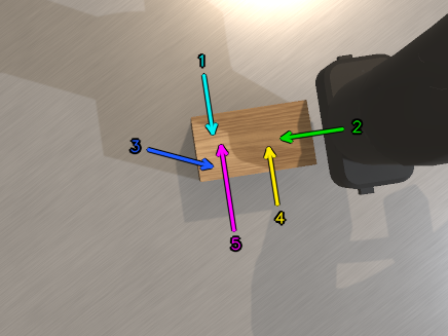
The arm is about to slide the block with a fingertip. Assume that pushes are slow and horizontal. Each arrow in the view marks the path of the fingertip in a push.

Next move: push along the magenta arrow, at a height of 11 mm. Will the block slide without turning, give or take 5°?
No
